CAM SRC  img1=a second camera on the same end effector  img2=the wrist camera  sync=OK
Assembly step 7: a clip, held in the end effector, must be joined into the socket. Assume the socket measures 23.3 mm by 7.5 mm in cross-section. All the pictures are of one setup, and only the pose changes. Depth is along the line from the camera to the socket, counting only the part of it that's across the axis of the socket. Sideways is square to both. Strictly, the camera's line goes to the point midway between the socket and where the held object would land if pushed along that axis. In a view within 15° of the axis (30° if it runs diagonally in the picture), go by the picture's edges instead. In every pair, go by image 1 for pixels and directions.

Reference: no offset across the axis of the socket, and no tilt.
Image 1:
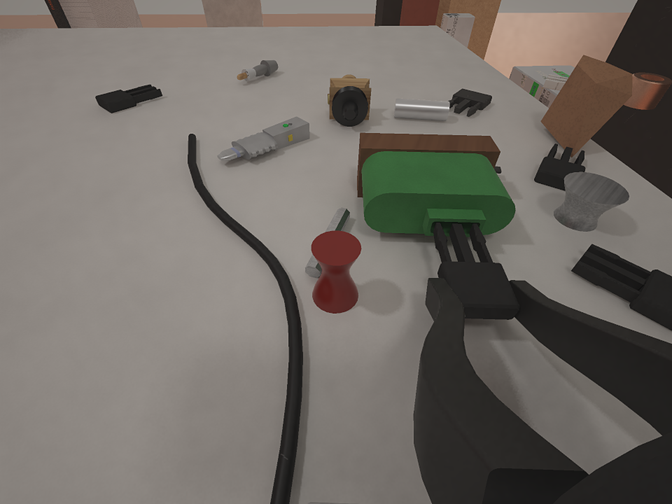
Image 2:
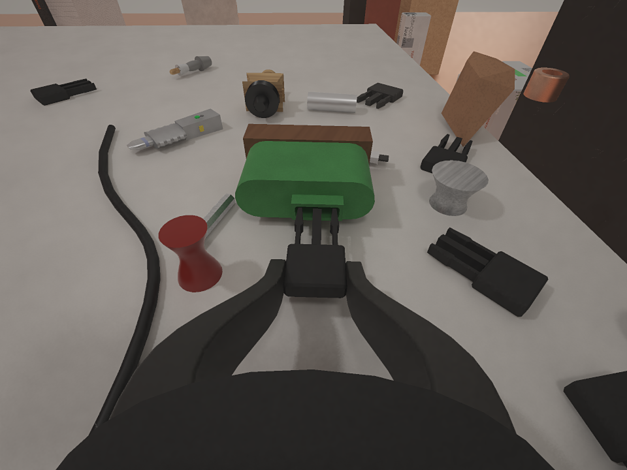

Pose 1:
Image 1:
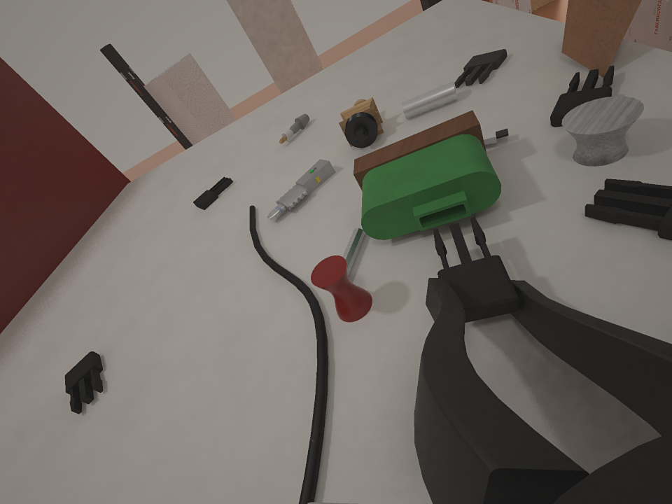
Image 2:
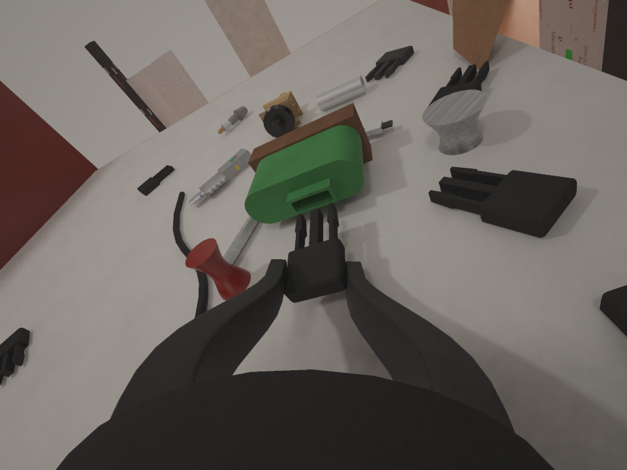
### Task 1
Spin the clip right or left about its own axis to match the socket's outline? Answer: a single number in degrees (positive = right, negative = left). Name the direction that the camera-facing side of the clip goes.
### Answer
-1
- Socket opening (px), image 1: [442, 216]
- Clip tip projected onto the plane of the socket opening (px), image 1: [450, 213]
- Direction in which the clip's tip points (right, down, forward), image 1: [0.03, -0.71, 0.71]

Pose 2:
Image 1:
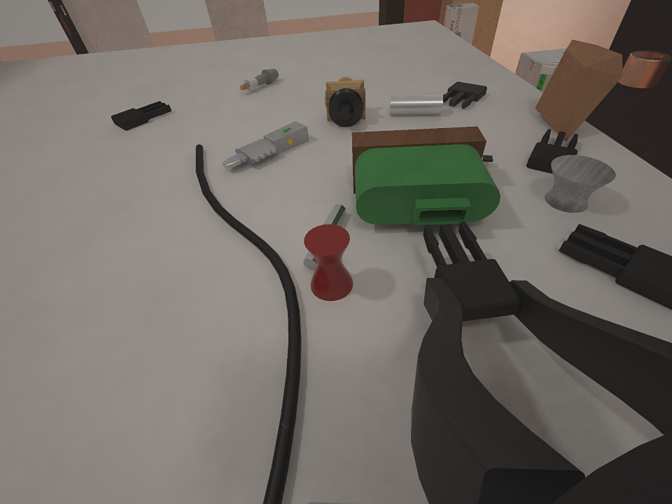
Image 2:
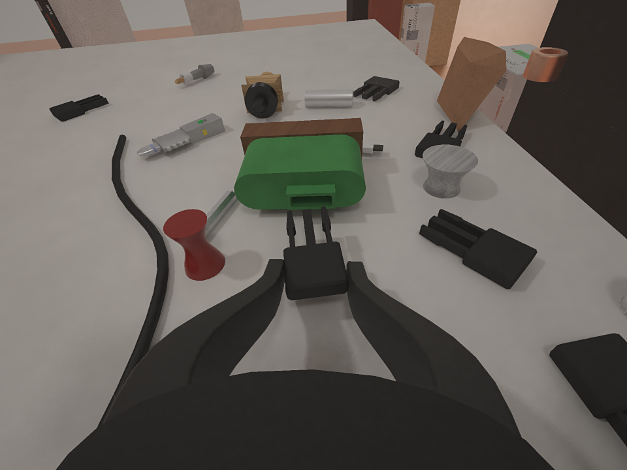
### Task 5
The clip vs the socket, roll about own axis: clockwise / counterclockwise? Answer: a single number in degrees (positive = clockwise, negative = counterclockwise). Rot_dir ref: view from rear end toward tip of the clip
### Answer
-1
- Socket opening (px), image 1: [442, 216]
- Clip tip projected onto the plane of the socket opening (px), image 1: [439, 213]
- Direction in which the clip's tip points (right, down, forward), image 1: [-0.11, -0.70, 0.71]
